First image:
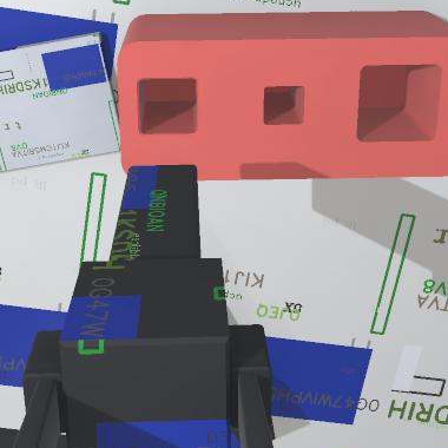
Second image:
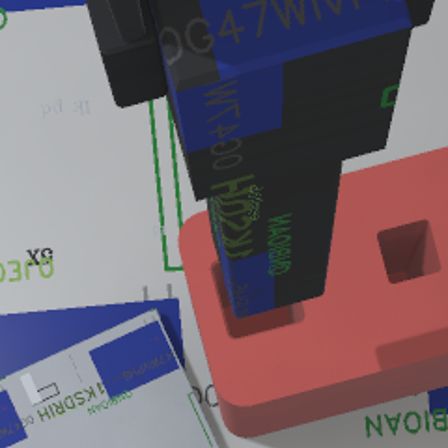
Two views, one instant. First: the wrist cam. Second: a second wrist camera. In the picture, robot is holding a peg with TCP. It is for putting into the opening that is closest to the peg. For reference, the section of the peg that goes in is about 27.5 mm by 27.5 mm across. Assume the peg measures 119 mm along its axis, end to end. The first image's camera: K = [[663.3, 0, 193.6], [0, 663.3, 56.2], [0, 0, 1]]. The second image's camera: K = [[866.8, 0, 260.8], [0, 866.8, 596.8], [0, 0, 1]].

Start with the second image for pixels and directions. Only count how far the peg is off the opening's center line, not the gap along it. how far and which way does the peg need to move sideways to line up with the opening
2.9 mm left
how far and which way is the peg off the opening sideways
2.9 mm right
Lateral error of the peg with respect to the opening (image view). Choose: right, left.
Right
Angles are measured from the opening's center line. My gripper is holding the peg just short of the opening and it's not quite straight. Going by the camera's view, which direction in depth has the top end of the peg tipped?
Away from the camera
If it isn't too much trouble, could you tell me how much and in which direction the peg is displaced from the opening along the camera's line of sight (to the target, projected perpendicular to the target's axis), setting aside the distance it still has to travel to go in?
14.7 mm toward the camera
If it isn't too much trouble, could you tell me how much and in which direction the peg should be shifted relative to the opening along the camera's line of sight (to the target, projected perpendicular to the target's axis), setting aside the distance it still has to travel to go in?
14.7 mm away from the camera
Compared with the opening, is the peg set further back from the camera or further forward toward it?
Further forward
